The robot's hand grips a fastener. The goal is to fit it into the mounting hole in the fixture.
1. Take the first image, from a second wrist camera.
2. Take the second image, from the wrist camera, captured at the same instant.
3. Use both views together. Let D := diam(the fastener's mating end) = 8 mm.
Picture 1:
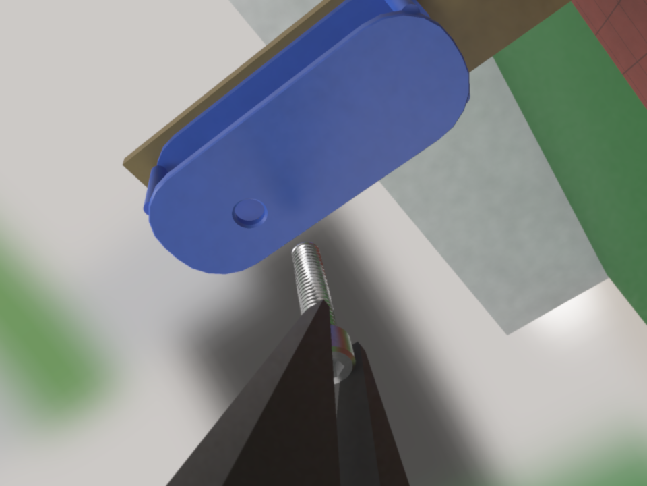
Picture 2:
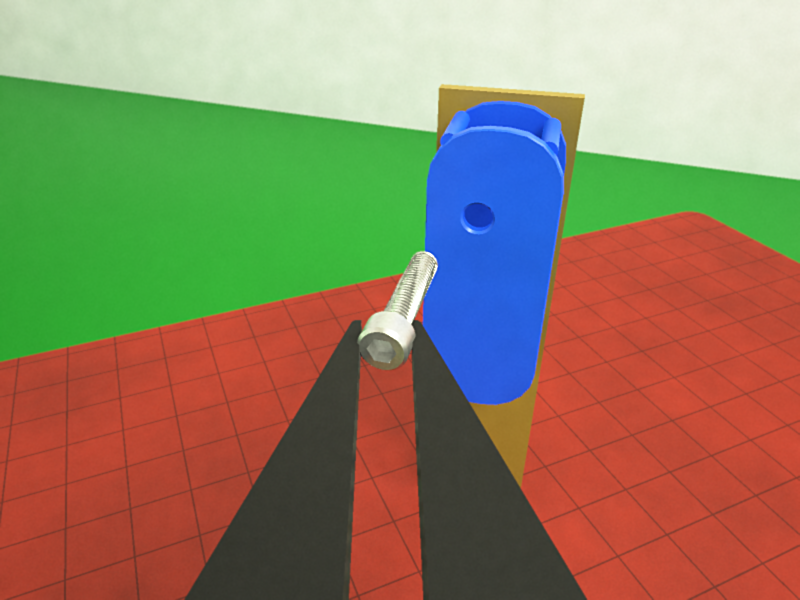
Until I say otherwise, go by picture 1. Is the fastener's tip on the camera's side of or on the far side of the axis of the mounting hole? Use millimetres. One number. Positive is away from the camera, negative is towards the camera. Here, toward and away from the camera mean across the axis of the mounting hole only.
6
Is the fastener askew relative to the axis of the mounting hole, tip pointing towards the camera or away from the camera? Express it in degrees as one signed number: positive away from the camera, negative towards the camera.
-1
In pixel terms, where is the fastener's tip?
(305, 252)
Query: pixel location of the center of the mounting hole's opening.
(249, 213)
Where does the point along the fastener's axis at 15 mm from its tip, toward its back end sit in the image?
(312, 288)
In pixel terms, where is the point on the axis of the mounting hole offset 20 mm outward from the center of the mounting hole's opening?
(252, 255)
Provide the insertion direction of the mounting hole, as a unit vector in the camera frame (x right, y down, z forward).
[-0.13, -0.57, 0.81]
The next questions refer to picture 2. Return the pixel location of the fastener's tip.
(424, 263)
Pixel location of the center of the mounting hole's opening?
(477, 218)
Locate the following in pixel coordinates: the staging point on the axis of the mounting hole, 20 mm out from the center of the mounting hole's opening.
(466, 250)
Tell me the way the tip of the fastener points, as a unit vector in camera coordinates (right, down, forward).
[0.27, -0.53, 0.81]
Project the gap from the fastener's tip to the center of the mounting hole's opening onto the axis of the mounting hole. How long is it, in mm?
14 mm
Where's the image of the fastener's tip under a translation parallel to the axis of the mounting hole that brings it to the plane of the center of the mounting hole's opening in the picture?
(434, 240)
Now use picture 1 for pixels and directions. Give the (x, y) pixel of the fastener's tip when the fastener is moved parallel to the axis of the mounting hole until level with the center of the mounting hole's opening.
(300, 224)
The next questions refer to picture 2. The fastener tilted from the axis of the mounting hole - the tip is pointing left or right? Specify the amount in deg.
right, 1°
